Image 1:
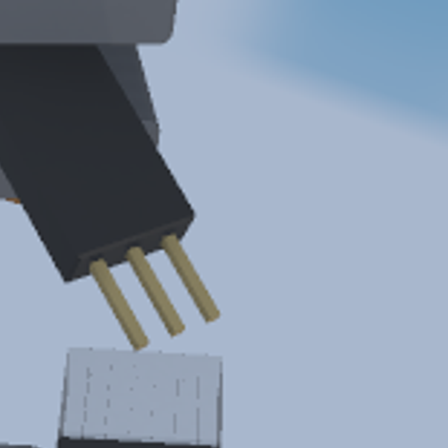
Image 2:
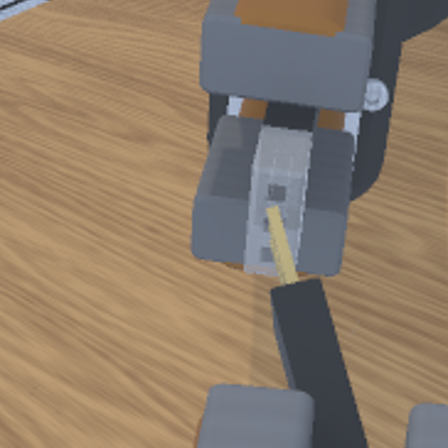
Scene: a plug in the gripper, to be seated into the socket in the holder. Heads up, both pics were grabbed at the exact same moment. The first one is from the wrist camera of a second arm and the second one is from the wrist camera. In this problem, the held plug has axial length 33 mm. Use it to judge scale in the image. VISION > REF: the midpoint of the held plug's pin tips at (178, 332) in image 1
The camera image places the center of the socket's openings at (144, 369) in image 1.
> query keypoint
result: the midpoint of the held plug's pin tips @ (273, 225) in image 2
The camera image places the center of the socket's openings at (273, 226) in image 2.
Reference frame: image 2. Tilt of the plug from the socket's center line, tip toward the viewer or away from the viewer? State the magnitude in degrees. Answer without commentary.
32° toward
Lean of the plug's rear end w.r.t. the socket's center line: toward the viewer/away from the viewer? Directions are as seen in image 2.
Away
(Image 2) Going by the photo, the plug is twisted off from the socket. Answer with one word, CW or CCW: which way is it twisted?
CCW
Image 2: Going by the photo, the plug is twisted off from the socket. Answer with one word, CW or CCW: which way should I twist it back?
CW
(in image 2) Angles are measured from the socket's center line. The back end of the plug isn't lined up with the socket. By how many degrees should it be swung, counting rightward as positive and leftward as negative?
-24°
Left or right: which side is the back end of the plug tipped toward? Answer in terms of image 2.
Right
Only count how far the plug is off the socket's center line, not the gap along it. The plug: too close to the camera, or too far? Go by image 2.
Too close
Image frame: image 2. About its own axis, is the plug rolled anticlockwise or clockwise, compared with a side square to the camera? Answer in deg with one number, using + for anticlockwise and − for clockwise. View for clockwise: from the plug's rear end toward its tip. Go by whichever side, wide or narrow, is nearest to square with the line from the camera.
-4
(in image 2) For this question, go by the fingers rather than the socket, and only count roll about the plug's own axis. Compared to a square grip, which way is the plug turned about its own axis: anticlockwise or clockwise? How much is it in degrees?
1° clockwise
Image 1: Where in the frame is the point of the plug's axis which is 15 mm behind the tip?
(93, 183)
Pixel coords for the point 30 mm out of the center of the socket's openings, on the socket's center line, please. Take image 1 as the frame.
(158, 137)
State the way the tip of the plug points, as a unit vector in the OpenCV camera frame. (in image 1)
[0.47, 0.85, -0.23]
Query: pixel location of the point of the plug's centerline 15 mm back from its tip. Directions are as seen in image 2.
(314, 374)
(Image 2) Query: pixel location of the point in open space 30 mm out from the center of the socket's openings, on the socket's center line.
(234, 426)
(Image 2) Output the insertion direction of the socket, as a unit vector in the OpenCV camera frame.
[0.02, -0.60, 0.80]
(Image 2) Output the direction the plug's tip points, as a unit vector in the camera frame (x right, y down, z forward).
[-0.27, -0.92, 0.28]
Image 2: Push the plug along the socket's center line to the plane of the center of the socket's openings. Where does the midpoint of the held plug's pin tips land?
(277, 203)
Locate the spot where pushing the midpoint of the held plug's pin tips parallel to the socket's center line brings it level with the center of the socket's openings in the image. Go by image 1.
(176, 370)
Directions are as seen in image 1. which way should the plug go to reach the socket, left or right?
left
